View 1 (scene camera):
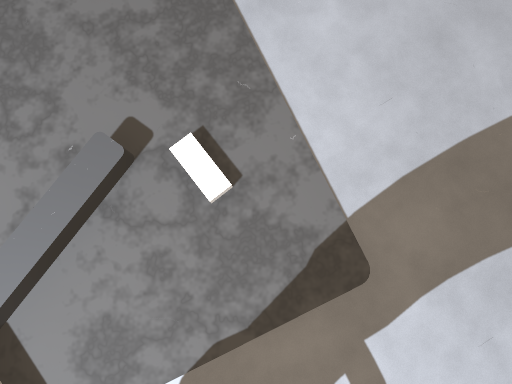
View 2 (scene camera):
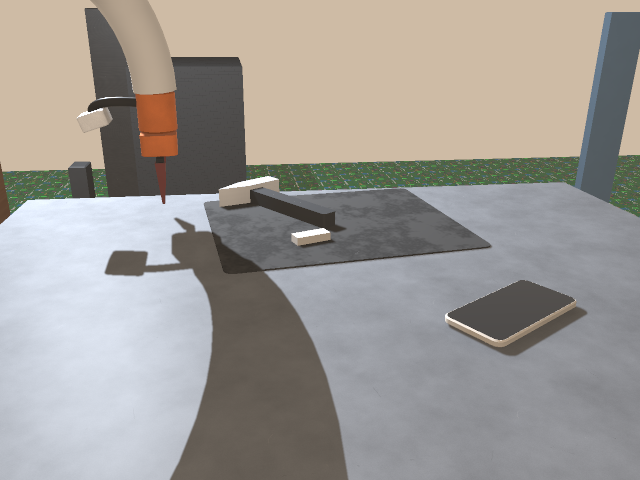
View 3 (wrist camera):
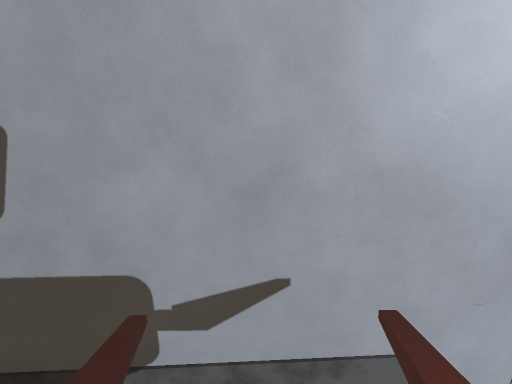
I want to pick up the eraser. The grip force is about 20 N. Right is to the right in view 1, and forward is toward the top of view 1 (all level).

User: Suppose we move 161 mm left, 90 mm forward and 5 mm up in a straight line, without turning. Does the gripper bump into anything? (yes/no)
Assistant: no
